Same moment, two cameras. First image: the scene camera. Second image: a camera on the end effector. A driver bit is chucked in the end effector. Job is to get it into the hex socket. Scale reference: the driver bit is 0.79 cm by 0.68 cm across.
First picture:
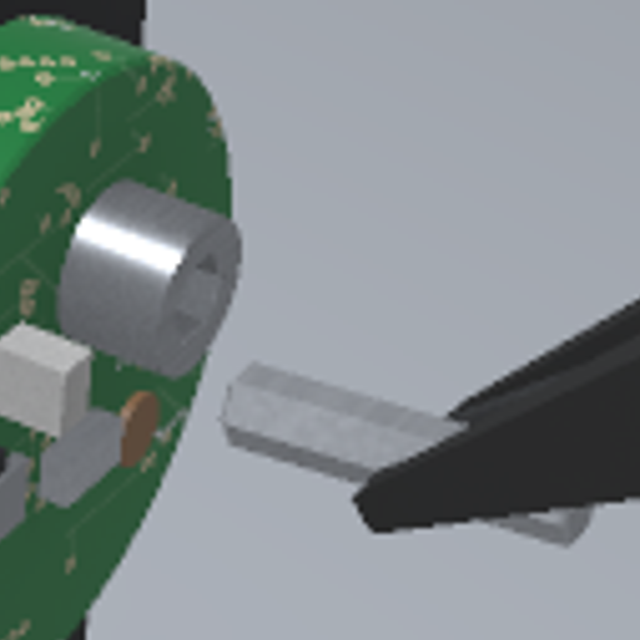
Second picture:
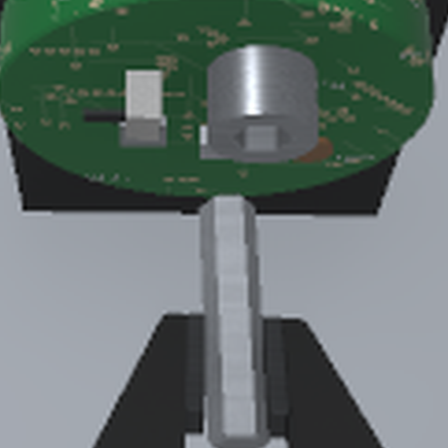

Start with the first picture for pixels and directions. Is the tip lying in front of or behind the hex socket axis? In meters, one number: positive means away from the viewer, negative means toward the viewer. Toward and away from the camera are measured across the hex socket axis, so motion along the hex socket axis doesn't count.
-0.0004

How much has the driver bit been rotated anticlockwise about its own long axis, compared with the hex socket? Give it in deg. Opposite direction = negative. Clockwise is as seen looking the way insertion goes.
0

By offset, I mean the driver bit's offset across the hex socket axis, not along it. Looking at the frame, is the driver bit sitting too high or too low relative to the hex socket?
Too low

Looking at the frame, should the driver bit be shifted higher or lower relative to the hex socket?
Higher
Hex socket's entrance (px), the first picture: (198, 297)
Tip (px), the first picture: (237, 402)
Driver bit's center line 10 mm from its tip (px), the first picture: (335, 431)
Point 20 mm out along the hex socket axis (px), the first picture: (390, 371)
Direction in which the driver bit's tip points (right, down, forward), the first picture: [-0.85, -0.28, 0.44]
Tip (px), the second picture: (226, 205)
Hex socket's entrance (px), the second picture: (262, 139)
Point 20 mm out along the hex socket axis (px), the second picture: (265, 275)
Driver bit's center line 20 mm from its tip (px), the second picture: (233, 339)
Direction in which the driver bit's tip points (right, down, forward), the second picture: [-0.03, -0.86, 0.51]
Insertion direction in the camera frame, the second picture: [0.00, -0.89, 0.46]
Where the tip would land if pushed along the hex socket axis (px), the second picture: (226, 157)
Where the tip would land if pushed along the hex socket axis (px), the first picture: (167, 375)
